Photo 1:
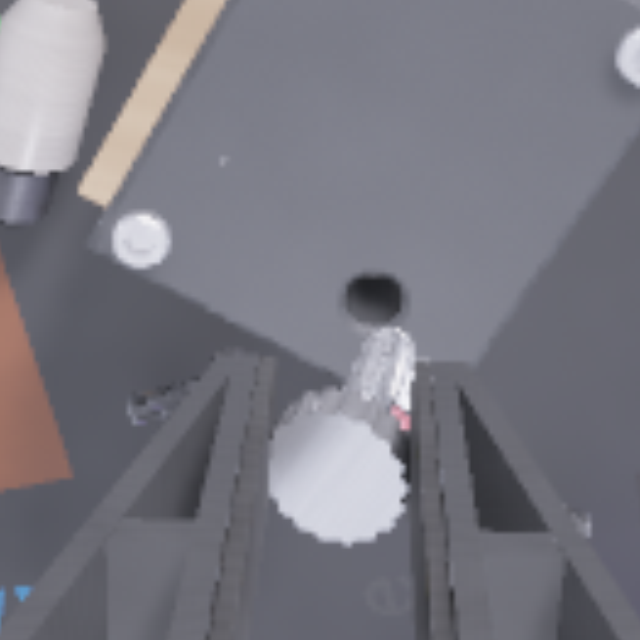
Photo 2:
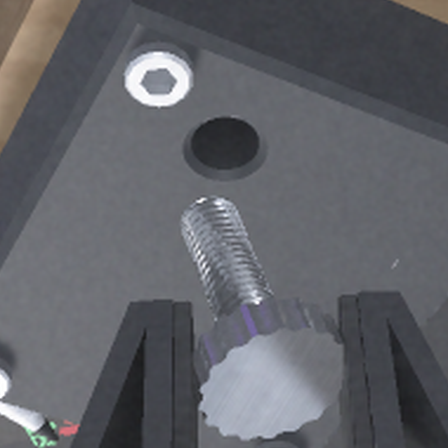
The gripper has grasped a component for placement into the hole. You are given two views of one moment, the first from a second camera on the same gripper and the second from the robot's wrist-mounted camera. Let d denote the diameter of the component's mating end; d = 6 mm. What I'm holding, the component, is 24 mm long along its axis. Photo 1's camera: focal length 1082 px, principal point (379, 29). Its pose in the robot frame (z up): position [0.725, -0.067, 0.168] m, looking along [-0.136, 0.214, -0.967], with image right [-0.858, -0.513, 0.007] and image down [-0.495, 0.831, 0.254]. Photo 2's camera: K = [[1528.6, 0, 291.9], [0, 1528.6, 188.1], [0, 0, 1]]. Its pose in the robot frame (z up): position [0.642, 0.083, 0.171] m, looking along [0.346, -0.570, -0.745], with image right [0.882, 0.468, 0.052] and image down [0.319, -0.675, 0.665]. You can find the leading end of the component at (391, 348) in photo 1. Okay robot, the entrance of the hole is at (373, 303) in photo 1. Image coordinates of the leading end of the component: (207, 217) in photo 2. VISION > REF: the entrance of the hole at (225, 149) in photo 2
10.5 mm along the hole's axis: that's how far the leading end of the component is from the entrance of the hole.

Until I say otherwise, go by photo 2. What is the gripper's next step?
Tilt the component's back end 14° left, pivoting on its leading end. Shift the component 2 mm right. Then guide it straight in.
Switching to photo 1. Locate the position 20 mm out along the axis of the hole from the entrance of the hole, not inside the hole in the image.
(374, 396)
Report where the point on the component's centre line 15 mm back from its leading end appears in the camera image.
(356, 425)
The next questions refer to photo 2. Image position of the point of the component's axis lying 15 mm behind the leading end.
(249, 319)
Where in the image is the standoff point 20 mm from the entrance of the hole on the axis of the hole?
(229, 282)
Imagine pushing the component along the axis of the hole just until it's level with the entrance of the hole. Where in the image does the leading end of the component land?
(206, 150)
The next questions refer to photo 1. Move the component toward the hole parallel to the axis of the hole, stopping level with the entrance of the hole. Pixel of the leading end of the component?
(389, 303)
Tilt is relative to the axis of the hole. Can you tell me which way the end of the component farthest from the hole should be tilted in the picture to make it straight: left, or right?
Right
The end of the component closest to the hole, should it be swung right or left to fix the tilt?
It should be swung left.
